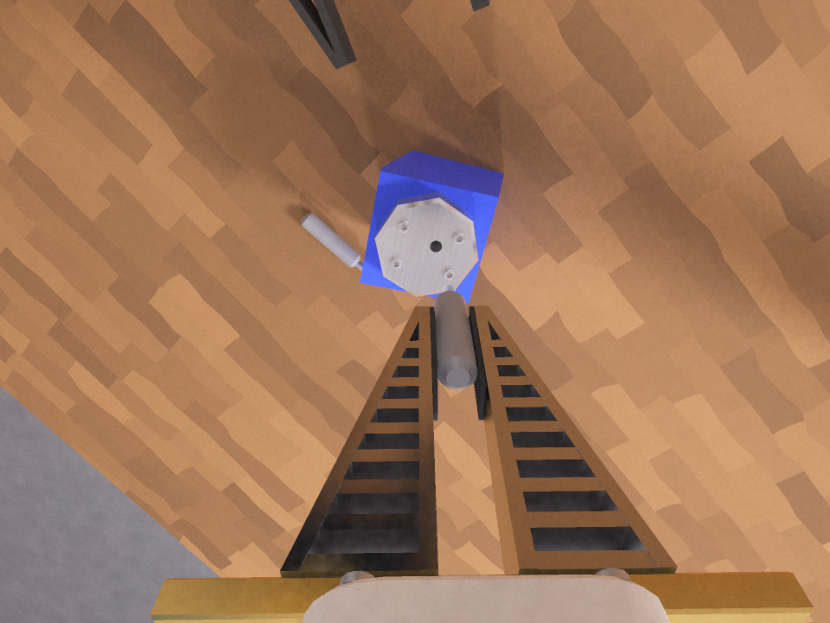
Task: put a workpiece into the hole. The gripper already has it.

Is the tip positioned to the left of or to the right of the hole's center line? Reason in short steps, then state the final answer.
Tip at [447, 283], hole at [435, 246]
Gap along the axis ≈ 42.0 mm
Pushed straight in, it lands at [442, 241]
Its miss has a component of 6.8 px right
Scale that way ≈ 2.56 px/mm
Offset = 6.8 / 2.56 = 2.7 mm
Answer: Right
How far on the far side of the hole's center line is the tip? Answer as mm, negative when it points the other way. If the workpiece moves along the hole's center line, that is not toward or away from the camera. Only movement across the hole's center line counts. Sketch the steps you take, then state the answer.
Tip at [447, 283], hole at [435, 246]
Gap along the axis ≈ 42.0 mm
Pushed straight in, it lands at [442, 241]
Its miss has a component of 3.9 px to the near side
Scale that way ≈ 2.44 px/mm
Offset = 3.9 / 2.44 = 1.6 mm
Answer: -1.6
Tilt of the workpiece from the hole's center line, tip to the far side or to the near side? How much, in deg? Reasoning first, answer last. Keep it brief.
Tip at [447, 283]
50 mm back along its center line: [457, 373]
If it were straight, that would be at [457, 366]
The difference has a component of 7.5 px to the far side
At about 3.69 px/mm, that's 7.5 / 3.69 = 2.0 mm
Its tail end leans asin(2.0 / 50) = 2° that way, so its tip points to the near side
Answer: Near side, 2°
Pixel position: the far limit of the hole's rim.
[436, 252]
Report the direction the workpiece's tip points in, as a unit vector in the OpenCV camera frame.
[-0.01, -0.46, 0.89]
